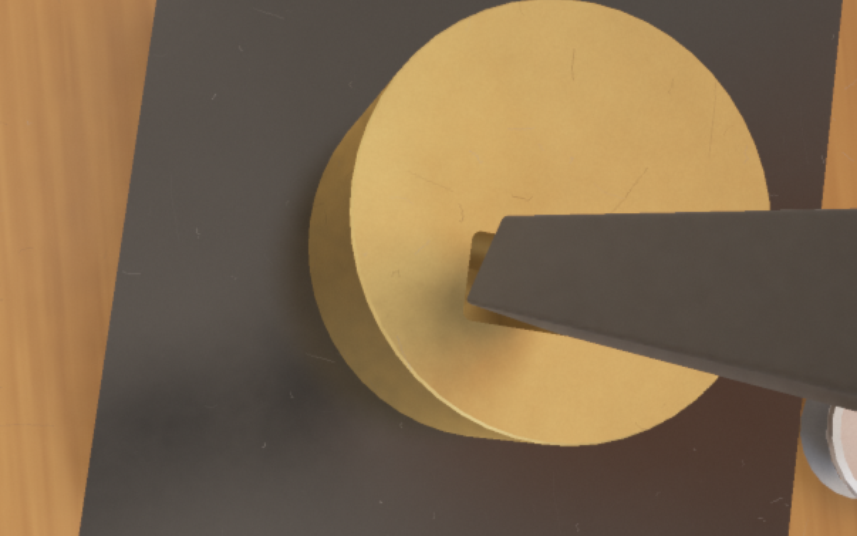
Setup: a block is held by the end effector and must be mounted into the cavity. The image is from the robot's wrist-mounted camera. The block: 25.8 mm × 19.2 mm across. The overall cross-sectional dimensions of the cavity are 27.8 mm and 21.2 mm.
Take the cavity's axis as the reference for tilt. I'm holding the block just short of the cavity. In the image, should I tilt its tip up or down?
Down

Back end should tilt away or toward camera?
away

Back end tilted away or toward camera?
toward

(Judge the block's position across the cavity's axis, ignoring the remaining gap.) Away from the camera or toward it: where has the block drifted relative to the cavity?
Toward it

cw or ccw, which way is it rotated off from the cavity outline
cw

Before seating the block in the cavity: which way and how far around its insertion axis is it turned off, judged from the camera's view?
clockwise 8.4°

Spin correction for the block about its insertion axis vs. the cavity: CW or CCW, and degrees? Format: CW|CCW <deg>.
CCW 8.4
